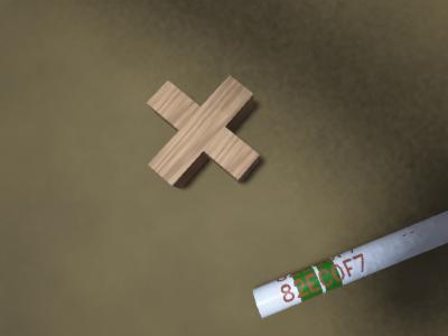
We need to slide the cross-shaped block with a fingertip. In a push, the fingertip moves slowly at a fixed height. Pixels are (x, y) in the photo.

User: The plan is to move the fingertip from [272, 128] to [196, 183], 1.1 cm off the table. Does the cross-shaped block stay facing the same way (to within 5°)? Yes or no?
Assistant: No
